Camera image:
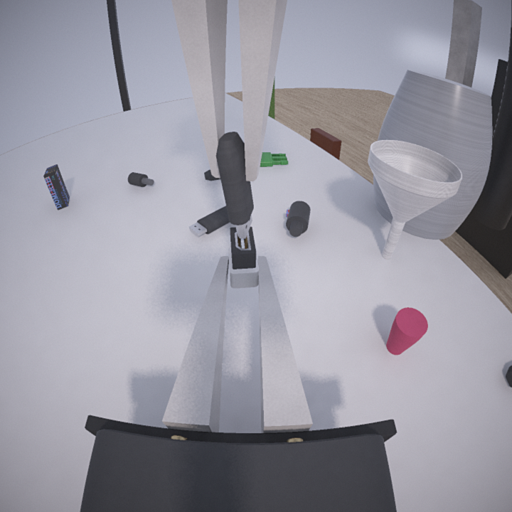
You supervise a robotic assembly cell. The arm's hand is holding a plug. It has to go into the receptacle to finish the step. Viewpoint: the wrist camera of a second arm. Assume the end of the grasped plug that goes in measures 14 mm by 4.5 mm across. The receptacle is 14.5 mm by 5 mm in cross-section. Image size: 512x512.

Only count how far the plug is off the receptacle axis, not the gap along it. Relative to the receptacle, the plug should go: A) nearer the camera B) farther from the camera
A

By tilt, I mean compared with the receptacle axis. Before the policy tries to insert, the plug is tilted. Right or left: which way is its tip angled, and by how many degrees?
Right, 7 degrees

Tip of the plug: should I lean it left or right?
Left.

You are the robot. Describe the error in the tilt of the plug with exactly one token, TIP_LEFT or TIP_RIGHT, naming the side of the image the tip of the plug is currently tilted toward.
TIP_RIGHT

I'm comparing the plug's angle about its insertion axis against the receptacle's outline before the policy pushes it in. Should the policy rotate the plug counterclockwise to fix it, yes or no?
Yes.

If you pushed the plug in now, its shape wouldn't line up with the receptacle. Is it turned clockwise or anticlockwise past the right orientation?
It's turned clockwise past it.

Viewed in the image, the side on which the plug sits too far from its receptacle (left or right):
Right
